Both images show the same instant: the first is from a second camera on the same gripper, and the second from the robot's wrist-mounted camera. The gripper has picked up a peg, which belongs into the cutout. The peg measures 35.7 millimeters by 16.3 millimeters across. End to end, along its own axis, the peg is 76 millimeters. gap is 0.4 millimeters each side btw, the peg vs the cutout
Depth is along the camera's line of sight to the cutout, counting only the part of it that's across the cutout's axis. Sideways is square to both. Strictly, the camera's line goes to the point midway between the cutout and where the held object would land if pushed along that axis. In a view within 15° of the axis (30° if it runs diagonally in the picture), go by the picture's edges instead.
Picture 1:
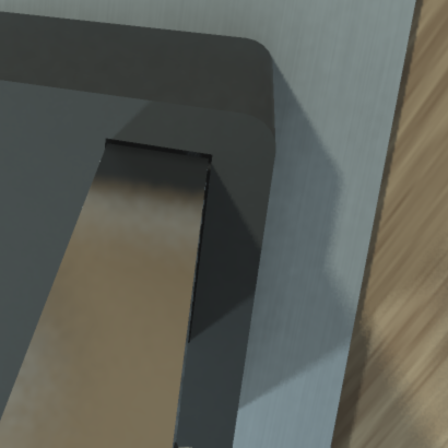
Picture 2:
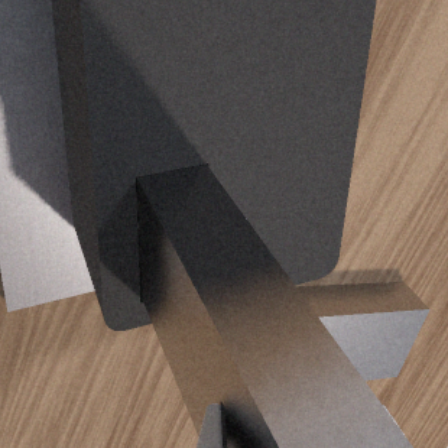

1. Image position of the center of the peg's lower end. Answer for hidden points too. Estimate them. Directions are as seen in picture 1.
(148, 244)
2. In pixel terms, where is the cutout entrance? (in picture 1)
(148, 242)
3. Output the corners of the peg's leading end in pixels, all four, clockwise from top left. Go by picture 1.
(107, 143), (208, 158), (187, 342), (94, 321)
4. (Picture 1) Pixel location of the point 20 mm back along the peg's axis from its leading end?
(133, 312)
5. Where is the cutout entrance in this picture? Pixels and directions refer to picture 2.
(173, 235)
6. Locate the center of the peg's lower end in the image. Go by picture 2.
(173, 235)
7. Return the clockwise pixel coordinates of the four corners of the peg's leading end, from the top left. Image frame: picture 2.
(137, 178), (206, 164), (204, 284), (142, 300)
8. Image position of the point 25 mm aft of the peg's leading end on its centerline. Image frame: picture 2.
(214, 310)
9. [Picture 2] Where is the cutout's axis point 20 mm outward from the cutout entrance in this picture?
(204, 294)
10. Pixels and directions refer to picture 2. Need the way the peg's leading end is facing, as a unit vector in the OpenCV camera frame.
[-0.33, -0.42, 0.84]
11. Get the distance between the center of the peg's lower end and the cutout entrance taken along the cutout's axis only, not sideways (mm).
0.2
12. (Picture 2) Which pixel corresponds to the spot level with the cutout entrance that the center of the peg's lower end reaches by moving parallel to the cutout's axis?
(173, 234)
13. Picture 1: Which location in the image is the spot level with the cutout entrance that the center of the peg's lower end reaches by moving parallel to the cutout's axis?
(148, 244)
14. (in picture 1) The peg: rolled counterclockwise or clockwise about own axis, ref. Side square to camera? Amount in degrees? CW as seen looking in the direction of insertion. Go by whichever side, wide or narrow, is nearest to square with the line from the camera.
6° counterclockwise
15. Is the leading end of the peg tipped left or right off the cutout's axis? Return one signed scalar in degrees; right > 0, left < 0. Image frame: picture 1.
0
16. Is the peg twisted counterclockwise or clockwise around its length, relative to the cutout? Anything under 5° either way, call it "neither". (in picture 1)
neither
